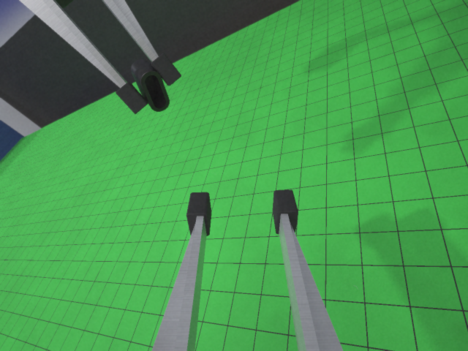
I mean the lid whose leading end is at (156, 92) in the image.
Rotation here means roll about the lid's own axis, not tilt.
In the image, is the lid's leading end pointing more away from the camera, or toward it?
Toward

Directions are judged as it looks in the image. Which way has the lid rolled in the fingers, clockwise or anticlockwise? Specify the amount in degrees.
Clockwise, 17.9°

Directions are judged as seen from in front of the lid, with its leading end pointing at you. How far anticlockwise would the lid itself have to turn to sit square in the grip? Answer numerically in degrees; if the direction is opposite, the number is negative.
+17.9

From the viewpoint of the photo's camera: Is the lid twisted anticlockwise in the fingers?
No
